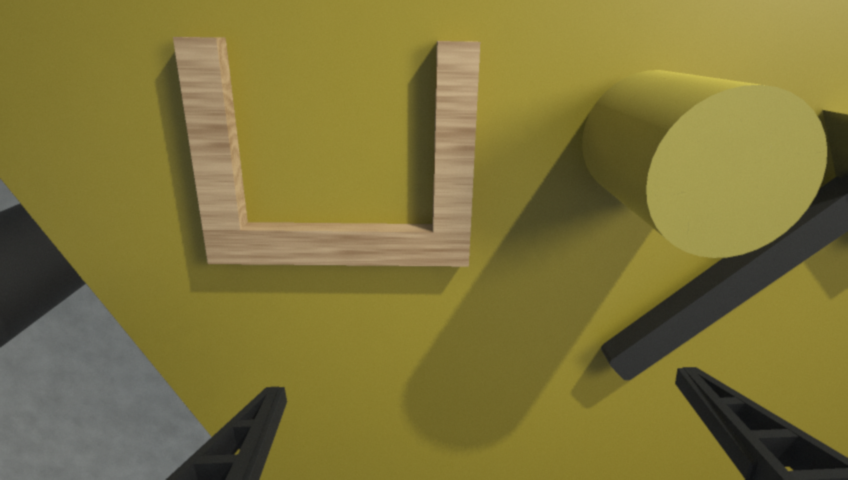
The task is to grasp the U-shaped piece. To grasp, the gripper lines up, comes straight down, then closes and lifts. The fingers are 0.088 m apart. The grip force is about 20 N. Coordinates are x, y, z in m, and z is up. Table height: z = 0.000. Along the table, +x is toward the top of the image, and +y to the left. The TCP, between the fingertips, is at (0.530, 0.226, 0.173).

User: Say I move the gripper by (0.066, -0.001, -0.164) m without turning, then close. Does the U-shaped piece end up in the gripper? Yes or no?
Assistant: Yes

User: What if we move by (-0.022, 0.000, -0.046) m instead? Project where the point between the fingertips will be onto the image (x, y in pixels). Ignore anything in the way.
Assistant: (461, 350)
